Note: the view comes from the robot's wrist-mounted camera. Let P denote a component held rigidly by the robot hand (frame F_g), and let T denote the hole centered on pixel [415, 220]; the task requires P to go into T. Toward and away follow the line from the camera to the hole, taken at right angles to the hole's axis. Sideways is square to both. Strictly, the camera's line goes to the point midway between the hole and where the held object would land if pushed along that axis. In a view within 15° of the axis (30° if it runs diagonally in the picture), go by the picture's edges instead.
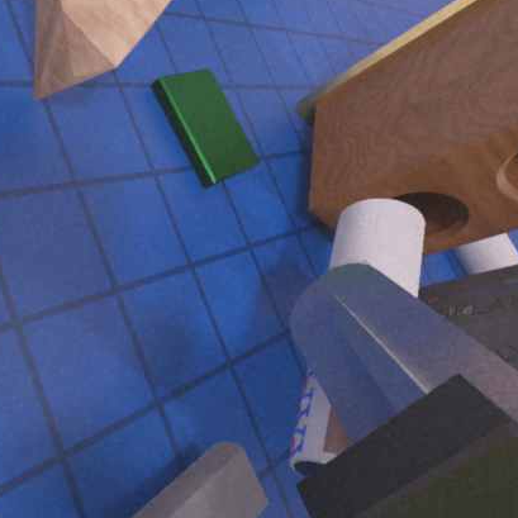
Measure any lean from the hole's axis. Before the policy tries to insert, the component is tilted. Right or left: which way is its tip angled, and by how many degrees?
Right, 6.5 degrees
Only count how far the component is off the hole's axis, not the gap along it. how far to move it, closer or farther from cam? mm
farther, 16 mm
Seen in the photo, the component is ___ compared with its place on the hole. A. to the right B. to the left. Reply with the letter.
B
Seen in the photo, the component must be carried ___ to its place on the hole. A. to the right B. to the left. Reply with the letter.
A
